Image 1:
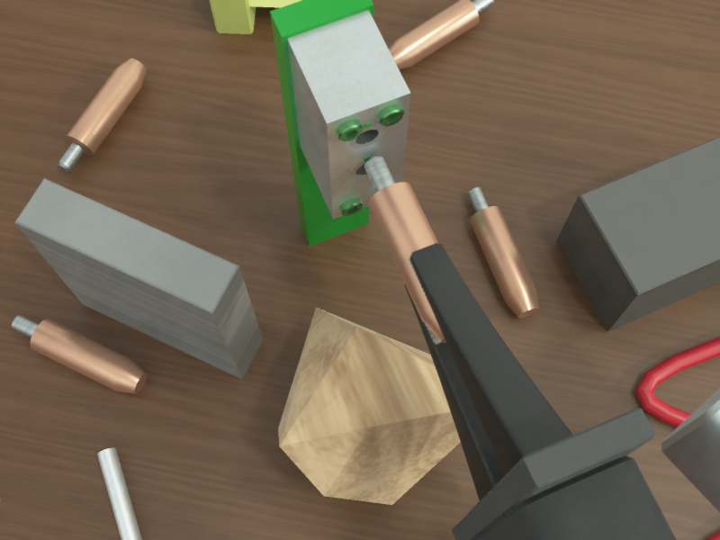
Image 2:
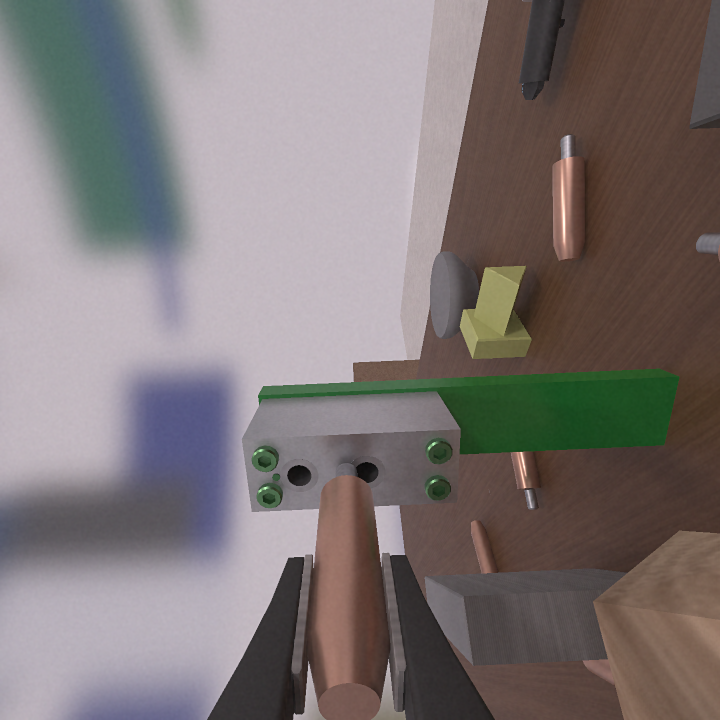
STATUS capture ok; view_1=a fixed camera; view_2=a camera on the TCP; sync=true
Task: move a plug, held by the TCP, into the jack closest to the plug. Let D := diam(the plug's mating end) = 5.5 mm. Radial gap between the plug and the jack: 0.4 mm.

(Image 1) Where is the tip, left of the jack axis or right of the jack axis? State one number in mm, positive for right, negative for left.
2.4
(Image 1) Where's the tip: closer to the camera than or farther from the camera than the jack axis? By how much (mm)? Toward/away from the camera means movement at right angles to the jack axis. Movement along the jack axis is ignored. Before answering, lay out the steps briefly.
Image 1: tip at (372, 160), jack at (366, 168)
Image 2: tip at (346, 470), jack at (366, 472)
Let g be the gap along the axis, d the offset away from image 1's camera, and s the offset to the right in image 1
s ≈ 2.4 mm
In image 1 it looks -1.3 mm out along the axis: 0.91 g + 0.42 d = -1.3
In image 2 it looks -5.1 mm across the axis (right is positive): 0.99 d - 0.15 s = -5.1
Solving: g = 0.8 mm, d = -4.8 mm
Final answer: closer, 4.8 mm
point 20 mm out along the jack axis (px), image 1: (396, 232)
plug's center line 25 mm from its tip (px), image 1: (411, 241)
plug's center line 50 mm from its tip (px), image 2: (349, 688)
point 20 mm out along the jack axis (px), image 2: (371, 527)
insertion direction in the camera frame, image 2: [-0.02, -0.29, 0.96]
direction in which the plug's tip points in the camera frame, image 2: [-0.02, -0.29, 0.96]
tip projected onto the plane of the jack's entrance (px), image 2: (346, 469)
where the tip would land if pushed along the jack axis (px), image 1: (371, 157)
